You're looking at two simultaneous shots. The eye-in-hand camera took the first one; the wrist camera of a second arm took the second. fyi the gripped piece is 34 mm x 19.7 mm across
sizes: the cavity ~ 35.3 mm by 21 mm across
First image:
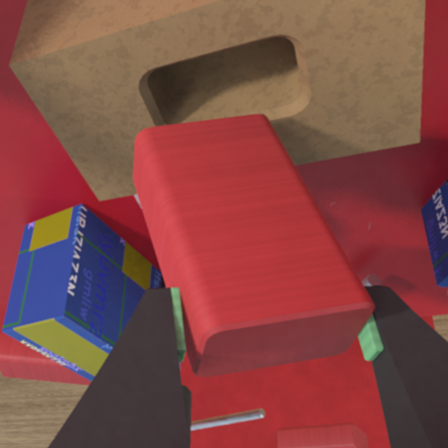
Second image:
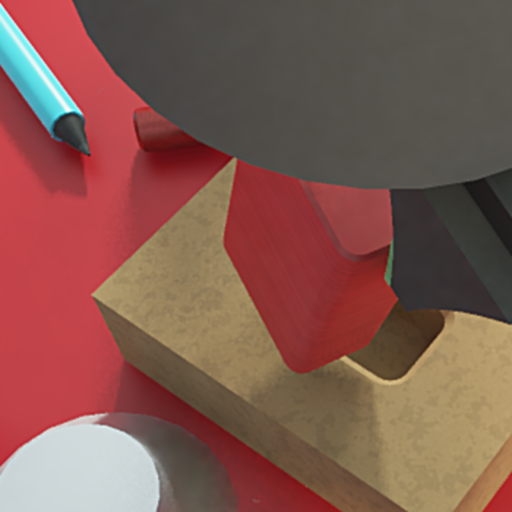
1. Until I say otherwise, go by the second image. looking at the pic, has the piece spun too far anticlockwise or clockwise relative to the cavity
clockwise
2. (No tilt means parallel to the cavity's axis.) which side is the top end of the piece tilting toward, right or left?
right
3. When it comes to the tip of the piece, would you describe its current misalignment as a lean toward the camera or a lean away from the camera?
Away
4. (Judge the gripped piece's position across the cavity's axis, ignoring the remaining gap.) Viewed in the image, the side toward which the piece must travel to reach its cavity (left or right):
Right
